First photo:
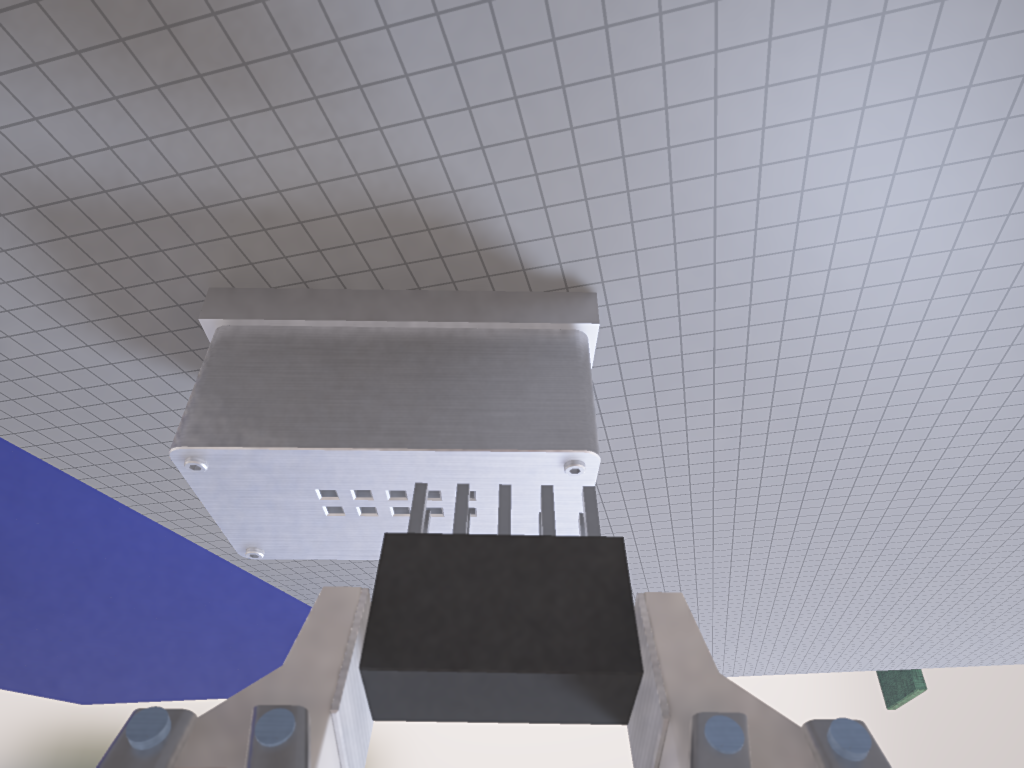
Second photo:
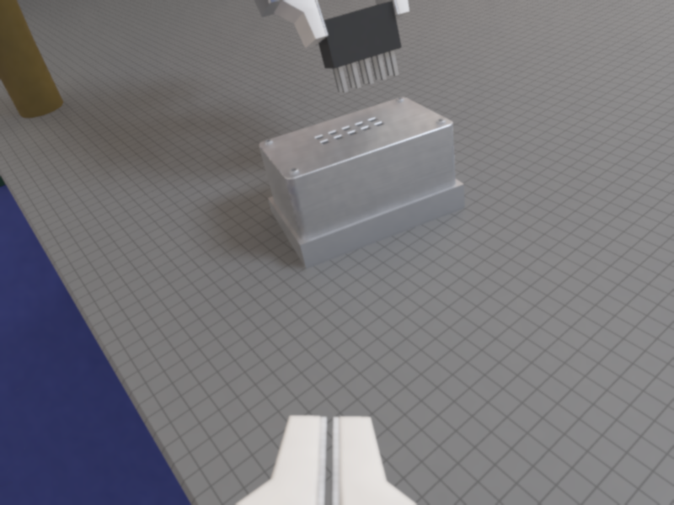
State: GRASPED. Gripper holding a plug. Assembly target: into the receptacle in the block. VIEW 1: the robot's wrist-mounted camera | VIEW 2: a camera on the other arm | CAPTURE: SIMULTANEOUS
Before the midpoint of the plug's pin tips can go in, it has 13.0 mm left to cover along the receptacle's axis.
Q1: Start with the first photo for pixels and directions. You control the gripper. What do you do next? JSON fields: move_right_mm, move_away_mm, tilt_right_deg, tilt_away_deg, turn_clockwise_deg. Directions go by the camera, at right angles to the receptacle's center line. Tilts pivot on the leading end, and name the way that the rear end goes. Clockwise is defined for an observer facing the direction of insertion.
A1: {"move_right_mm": -22.6, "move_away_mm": 27.0, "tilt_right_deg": 2, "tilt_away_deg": 11, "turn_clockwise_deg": 0}
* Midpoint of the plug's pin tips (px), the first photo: (504, 502)
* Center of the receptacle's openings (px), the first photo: (398, 503)
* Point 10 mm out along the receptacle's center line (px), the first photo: (394, 543)
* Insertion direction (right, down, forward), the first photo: [0.00, -0.78, 0.63]
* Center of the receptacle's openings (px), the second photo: (349, 130)
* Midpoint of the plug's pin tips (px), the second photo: (368, 83)
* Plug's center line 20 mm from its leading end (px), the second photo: (360, 47)
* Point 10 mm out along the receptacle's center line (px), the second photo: (346, 112)
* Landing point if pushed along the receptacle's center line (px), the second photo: (371, 105)
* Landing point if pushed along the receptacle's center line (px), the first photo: (505, 446)
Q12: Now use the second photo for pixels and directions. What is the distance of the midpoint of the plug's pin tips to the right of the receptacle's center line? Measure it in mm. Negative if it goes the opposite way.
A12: 14.1
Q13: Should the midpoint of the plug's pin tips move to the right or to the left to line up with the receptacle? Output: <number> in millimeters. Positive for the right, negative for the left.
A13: -14.1
